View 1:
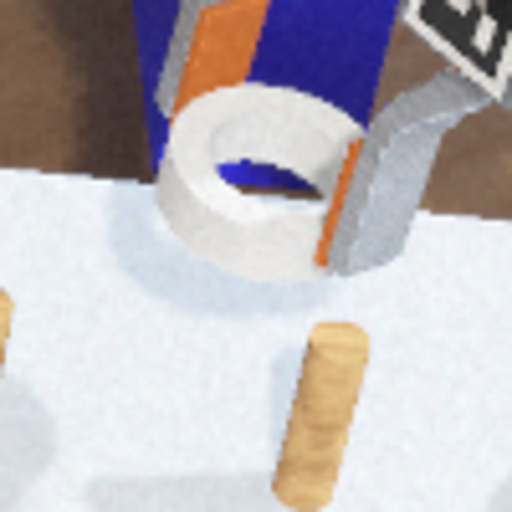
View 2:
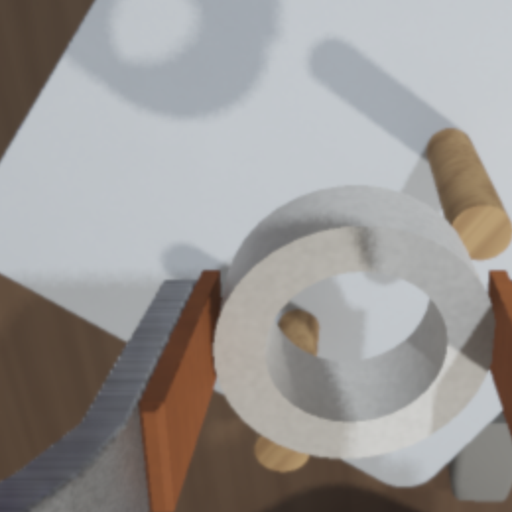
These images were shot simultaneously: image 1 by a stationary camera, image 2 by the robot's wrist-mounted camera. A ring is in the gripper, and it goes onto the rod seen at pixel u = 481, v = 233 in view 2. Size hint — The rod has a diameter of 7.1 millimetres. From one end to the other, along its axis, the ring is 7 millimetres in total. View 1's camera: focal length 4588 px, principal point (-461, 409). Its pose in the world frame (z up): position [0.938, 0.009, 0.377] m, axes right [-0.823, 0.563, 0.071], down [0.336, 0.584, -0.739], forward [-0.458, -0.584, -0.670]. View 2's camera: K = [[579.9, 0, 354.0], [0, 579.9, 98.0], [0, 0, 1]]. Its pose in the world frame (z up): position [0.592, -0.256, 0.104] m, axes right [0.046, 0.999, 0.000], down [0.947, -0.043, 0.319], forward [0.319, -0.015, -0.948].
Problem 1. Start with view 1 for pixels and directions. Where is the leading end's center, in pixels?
(262, 208)
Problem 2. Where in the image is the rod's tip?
(340, 340)
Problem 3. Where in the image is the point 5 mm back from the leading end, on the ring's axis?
(272, 175)
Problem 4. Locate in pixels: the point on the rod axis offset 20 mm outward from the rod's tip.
(375, 201)
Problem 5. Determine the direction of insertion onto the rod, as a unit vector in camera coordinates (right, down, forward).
[-0.07, 0.74, 0.67]
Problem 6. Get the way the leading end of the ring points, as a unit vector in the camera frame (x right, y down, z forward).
[-0.12, 0.69, 0.71]
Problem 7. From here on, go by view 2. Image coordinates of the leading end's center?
(350, 295)
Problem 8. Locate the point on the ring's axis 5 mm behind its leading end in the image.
(355, 330)
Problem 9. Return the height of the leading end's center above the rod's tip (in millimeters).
8.8 mm
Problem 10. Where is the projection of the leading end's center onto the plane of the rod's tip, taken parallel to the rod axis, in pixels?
(351, 245)
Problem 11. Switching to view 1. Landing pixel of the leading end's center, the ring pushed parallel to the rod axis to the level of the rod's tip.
(248, 268)
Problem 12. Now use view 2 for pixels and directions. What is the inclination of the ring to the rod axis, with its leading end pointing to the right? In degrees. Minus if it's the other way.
-5
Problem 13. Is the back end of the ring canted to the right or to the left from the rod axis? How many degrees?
Right, 5 deg
